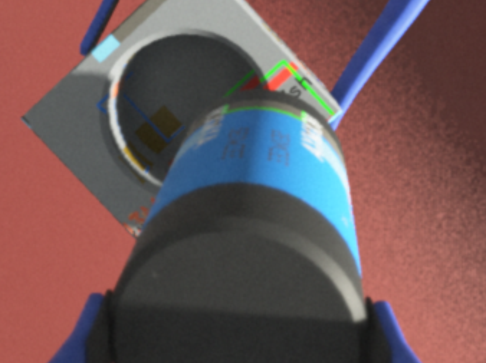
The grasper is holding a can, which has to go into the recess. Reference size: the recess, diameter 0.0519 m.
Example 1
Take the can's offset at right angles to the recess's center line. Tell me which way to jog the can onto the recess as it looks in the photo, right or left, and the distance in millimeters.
Left, 23.6 millimeters
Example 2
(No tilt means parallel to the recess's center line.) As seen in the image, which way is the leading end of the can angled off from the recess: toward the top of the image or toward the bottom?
top
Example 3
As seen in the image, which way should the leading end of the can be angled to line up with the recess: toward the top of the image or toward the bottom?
bottom
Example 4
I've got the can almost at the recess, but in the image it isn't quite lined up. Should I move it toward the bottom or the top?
top
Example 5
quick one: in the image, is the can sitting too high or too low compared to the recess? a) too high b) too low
b
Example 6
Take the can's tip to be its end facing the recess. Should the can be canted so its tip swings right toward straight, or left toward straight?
Left
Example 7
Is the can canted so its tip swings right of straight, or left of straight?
Right
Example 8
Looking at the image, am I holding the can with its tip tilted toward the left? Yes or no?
No
